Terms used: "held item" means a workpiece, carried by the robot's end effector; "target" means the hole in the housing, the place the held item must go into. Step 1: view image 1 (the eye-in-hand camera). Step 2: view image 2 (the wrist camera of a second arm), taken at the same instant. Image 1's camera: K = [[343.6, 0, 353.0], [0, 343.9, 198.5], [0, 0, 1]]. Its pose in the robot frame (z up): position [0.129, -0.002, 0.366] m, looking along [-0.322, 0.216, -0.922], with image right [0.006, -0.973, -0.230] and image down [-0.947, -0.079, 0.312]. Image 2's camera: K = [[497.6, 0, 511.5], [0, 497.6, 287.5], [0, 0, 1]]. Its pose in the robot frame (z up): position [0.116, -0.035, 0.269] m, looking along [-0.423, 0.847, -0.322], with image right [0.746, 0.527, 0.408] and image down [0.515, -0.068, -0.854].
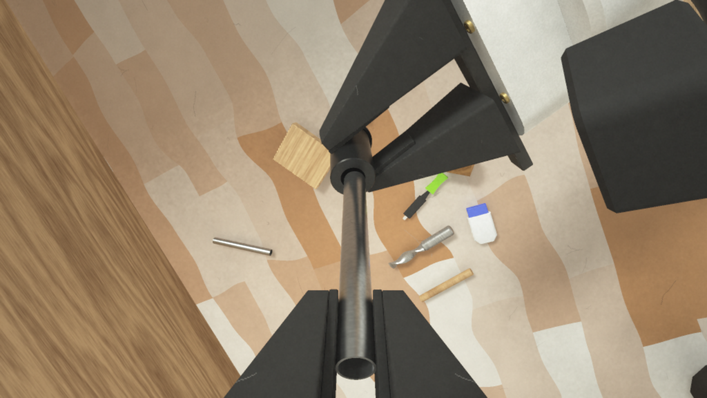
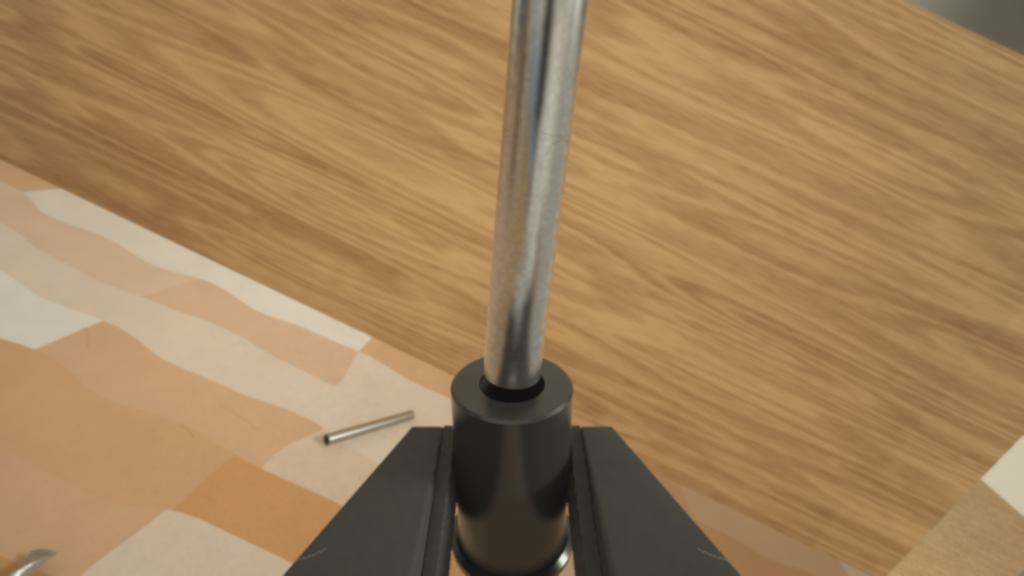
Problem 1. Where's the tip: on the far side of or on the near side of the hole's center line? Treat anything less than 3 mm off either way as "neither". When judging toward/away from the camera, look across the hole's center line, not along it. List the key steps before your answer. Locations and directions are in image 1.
Image 1: tip at (354,180), hole at (353,178)
Image 2: tip at (511,372), hole at (512,383)
Let g be the gap along the axis, d the offset away from image 1's camera, and s the offset to the right in image 1
s ≈ 0.6 mm
In image 1 it looks 1.0 mm out along the axis: 0.55 g + 0.83 d = 1.0
In image 2 it looks 1.6 mm out along the axis: 0.83 g + 0.3 d - 0.47 s = 1.6
Solving: g = 2.4 mm, d = -0.4 mm
So: neither
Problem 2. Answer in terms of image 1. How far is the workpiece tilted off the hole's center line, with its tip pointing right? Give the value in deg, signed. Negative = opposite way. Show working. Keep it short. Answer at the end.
Tip at (354,180)
50 mm back along its center line: (355,266)
If it were straight, that would be at (363,274)
The difference has a component of 7.6 px left
At about 3.42 px/mm, that's 7.6 / 3.42 = 2.2 mm
Its tail end leans asin(2.2 / 50) = 3° that way, so its tip points right
So: 3
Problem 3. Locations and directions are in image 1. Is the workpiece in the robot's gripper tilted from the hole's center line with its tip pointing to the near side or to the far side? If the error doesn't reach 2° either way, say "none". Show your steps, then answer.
If it were straight, the workpiece would be seen about 34° from end-on
It's seen about 30° from end-on
Its tail end leans 34 - 30 = 4° to the near side, so its tip points to the far side
So: far side
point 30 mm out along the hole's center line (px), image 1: (357,225)
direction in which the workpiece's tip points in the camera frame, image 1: [0.00, -0.54, 0.84]
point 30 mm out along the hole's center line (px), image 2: (512,192)
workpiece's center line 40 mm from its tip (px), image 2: (540,94)
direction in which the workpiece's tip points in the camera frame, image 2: [-0.09, 0.92, 0.39]
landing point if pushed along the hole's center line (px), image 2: (511,385)
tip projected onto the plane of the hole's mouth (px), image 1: (354,177)
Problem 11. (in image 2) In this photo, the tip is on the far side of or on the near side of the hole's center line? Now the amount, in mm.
near side, 0.7 mm
